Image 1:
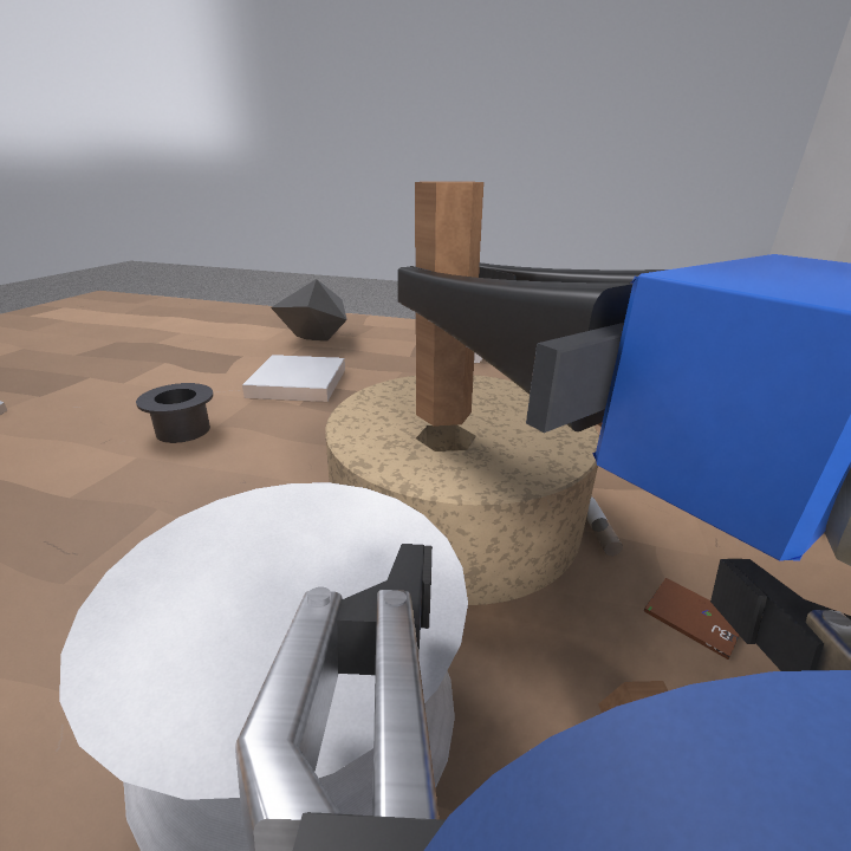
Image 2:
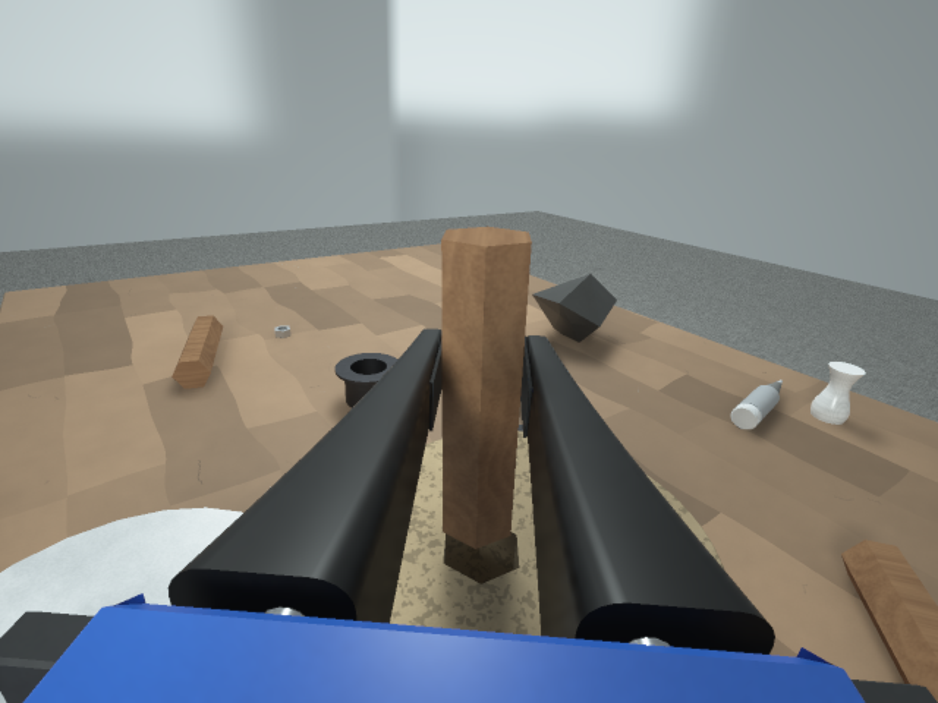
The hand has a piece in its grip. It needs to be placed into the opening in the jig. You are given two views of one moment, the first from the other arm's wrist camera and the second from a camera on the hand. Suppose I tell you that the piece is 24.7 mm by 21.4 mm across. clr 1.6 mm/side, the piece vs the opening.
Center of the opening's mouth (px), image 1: (446, 437)
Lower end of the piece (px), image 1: (444, 413)
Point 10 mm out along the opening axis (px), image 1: (447, 417)
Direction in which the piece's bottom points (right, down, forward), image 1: [0.00, 0.88, 0.48]
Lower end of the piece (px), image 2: (477, 519)
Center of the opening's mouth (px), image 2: (481, 548)
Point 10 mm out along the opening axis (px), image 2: (483, 525)
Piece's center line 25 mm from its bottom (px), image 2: (479, 456)
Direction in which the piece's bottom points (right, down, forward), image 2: [-0.02, 0.91, 0.41]
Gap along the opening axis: 12.4 mm
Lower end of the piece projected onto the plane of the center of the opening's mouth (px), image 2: (475, 548)
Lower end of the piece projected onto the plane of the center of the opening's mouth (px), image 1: (442, 438)
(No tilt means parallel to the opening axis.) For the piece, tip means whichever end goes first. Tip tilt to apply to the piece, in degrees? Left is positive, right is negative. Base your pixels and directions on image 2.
+2°
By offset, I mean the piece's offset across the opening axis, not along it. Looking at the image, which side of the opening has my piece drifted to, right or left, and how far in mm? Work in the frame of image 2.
Left, 2.0 mm
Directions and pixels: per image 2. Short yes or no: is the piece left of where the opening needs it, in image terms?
Yes
